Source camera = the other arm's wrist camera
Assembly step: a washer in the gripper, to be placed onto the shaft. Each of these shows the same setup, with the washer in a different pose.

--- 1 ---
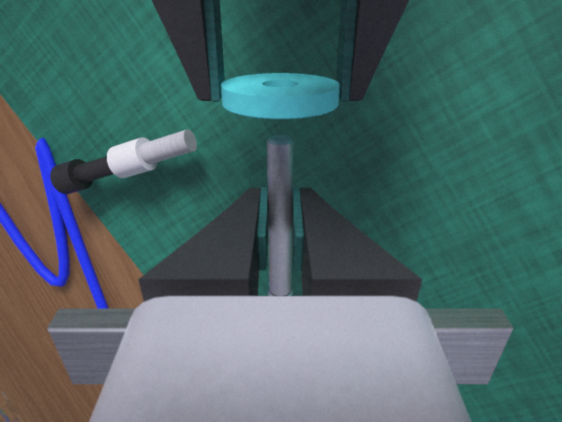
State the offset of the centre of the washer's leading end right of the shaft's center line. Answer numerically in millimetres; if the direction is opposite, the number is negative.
0.0
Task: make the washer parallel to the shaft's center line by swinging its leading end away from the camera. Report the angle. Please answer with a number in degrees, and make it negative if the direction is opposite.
0
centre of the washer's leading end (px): (280, 103)

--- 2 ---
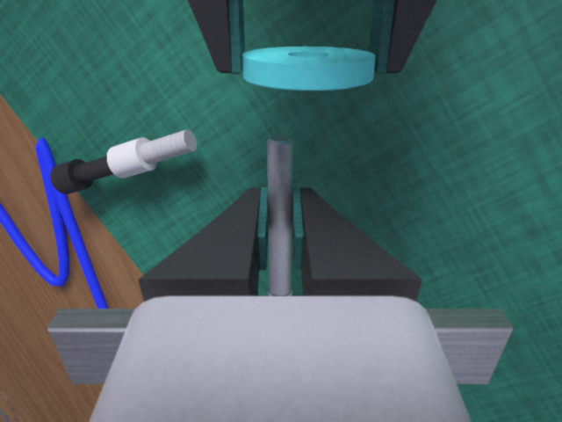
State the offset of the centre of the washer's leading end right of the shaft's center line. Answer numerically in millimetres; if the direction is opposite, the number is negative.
7.2
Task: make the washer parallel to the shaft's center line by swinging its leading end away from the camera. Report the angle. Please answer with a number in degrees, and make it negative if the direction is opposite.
0
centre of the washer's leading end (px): (307, 77)

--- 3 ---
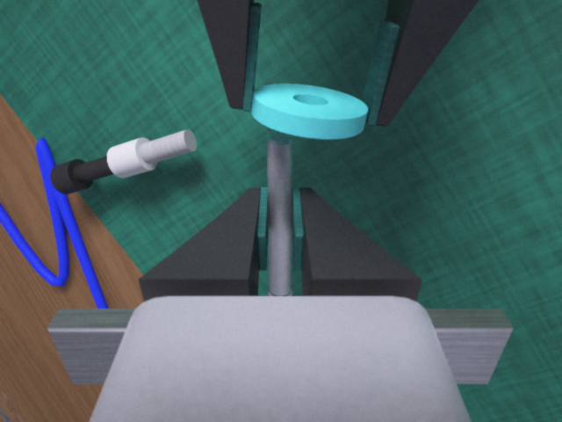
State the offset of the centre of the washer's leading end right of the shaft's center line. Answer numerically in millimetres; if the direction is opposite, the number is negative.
7.8
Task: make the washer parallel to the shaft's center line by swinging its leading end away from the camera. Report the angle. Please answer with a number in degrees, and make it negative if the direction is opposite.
-3
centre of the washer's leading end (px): (307, 118)

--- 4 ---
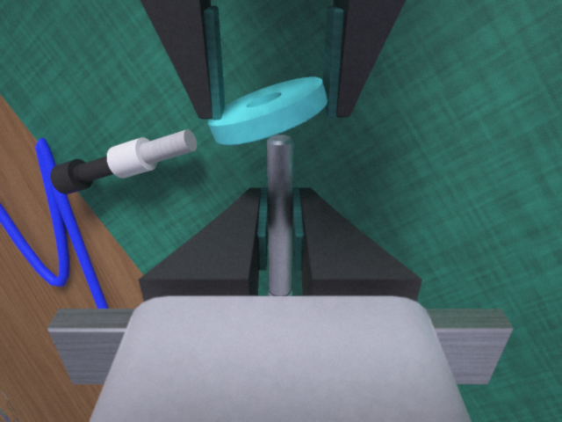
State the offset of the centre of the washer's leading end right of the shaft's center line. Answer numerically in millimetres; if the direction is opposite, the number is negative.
-2.7
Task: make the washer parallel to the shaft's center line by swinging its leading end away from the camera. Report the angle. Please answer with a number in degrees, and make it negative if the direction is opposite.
0
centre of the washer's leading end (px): (270, 118)

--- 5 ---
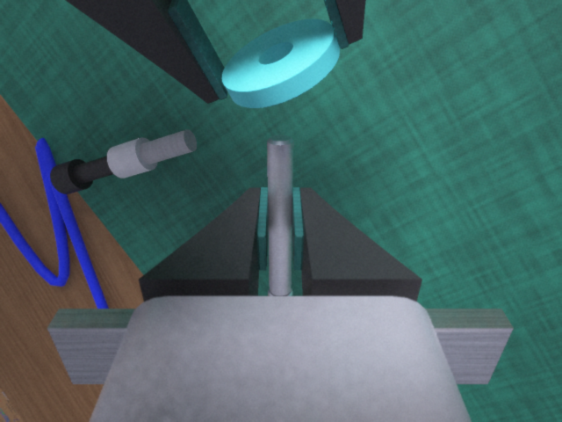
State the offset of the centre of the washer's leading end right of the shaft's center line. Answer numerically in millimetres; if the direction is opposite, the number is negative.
0.9
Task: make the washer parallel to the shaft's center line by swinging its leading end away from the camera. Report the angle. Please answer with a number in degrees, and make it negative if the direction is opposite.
-19
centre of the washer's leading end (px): (283, 70)
